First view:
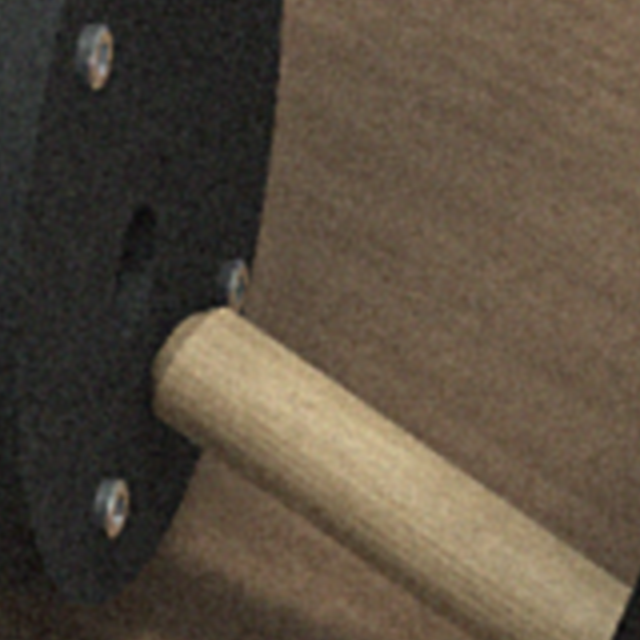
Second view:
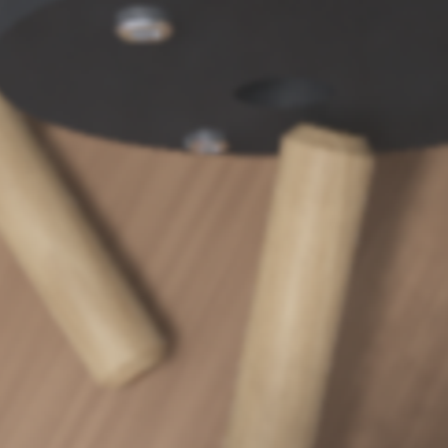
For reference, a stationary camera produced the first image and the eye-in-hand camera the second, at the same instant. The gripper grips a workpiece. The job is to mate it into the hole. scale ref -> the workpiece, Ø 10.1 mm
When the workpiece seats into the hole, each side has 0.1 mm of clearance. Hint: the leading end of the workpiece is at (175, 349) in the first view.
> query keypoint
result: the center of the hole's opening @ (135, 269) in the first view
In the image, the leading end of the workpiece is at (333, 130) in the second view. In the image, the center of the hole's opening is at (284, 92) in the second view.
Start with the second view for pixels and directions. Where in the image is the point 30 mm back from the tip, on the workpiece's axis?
(279, 392)
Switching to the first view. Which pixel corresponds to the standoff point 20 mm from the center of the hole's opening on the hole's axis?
(387, 311)
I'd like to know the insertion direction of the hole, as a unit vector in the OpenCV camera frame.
[-0.97, -0.19, 0.18]
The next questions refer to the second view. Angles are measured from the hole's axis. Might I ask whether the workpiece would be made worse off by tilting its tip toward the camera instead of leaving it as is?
Yes
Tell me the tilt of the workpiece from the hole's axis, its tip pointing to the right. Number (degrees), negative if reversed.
15
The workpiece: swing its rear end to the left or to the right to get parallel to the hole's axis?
Right
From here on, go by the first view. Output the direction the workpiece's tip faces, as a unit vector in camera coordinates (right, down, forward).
[-0.80, -0.58, 0.15]
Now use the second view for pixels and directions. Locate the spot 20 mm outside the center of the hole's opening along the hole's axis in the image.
(295, 292)
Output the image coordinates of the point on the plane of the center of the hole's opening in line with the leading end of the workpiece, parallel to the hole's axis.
(332, 116)
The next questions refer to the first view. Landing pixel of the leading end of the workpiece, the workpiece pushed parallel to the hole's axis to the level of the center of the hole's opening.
(156, 346)
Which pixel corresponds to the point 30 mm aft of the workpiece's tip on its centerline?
(482, 565)
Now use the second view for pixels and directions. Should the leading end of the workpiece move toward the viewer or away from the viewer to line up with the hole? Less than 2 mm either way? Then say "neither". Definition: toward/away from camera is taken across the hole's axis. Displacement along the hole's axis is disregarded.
Toward
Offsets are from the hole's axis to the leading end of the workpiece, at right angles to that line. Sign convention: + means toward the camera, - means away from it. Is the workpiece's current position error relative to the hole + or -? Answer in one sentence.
The error is -.
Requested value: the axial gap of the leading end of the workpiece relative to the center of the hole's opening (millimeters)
1.5 mm
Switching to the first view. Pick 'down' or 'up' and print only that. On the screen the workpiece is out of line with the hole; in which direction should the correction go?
up
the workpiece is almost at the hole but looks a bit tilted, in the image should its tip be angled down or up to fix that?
its tip should be angled down.
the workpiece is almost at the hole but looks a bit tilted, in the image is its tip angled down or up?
its tip is angled up.
